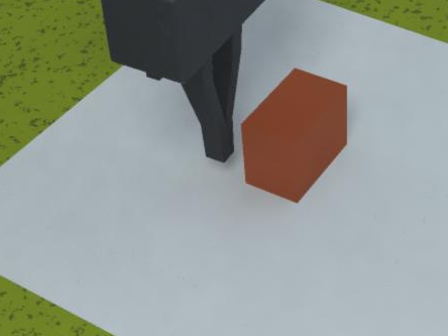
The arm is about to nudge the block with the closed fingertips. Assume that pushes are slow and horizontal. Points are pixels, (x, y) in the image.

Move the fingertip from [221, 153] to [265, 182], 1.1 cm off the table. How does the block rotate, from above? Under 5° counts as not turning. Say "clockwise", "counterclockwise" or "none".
counterclockwise
